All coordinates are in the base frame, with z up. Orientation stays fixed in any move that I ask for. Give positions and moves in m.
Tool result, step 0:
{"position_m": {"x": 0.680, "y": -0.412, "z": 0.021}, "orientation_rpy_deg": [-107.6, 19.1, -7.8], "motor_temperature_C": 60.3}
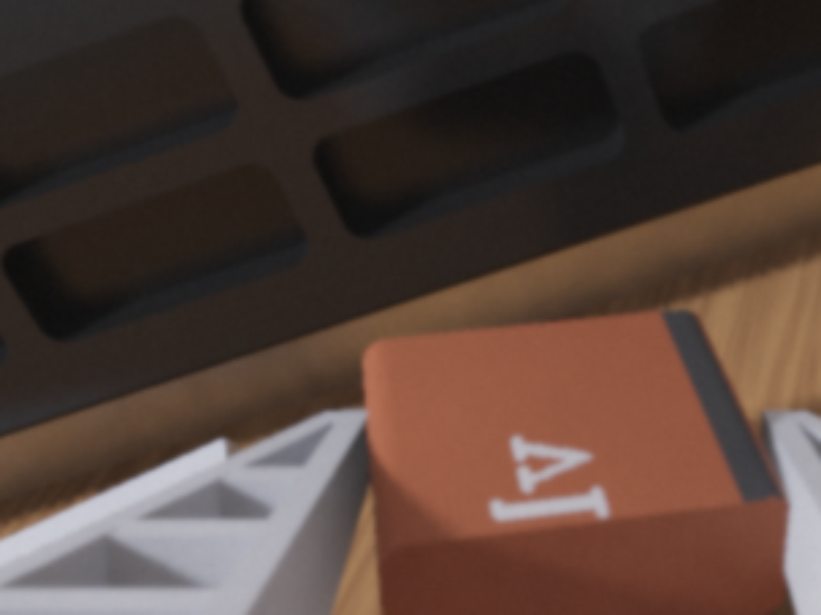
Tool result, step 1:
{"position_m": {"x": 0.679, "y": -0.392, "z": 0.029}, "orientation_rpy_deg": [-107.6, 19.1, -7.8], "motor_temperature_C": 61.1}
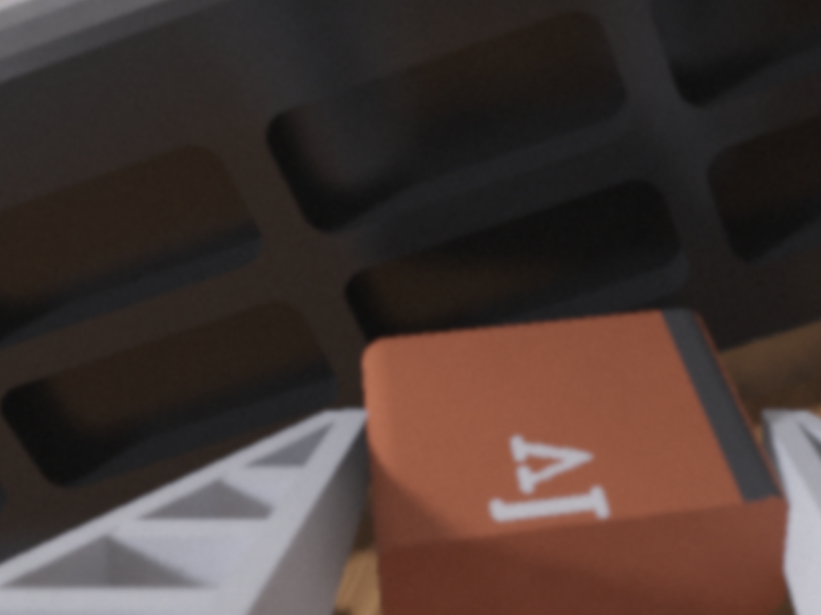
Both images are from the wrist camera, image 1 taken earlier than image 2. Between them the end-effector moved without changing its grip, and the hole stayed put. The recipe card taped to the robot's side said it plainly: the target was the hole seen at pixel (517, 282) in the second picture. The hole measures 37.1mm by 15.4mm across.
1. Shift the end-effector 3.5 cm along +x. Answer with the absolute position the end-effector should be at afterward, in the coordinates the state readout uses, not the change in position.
{"x": 0.714, "y": -0.392, "z": 0.029}
